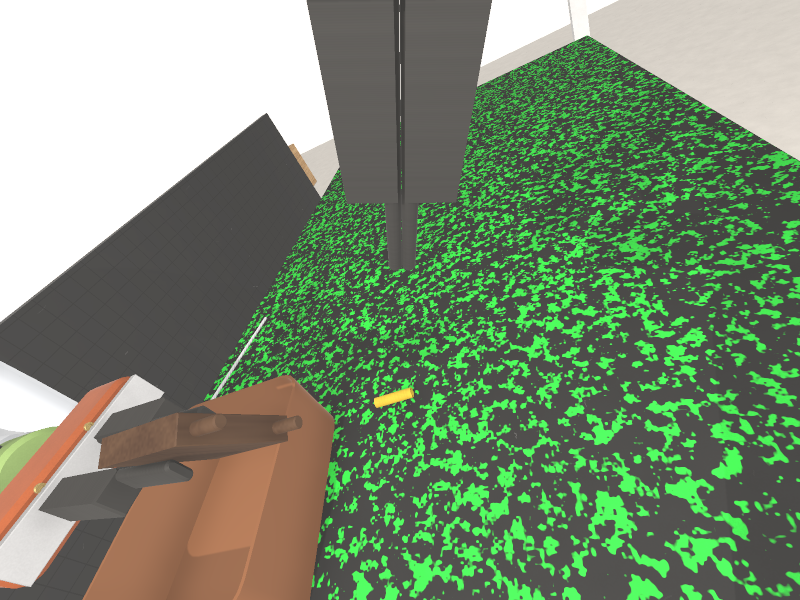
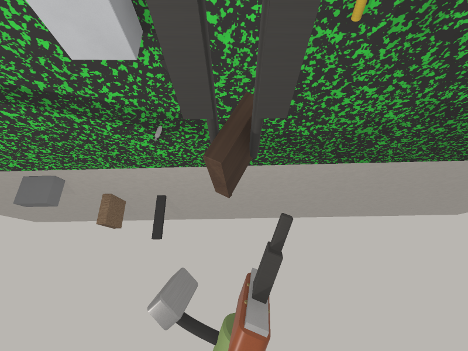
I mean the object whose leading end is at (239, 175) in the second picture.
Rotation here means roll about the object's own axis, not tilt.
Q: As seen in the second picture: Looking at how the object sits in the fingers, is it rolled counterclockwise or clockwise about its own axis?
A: clockwise
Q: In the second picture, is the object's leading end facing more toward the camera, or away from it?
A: away
